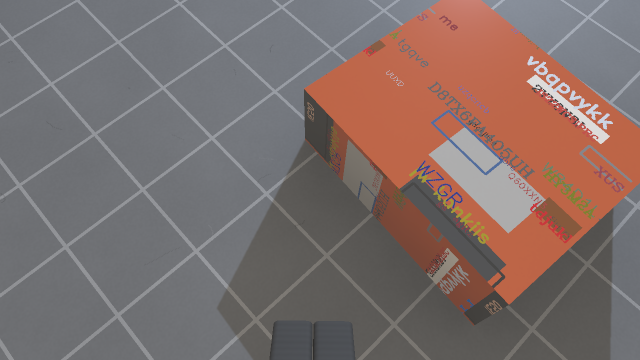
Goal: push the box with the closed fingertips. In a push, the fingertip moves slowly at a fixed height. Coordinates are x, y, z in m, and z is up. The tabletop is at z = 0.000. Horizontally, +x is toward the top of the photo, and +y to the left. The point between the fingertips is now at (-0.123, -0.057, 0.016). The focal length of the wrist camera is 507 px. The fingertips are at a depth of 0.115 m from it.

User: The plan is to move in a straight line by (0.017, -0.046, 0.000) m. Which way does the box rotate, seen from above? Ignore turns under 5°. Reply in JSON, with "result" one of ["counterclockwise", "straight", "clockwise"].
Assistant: {"result": "counterclockwise"}

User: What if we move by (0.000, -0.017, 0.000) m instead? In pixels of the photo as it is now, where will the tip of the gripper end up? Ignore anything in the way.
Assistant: (389, 337)
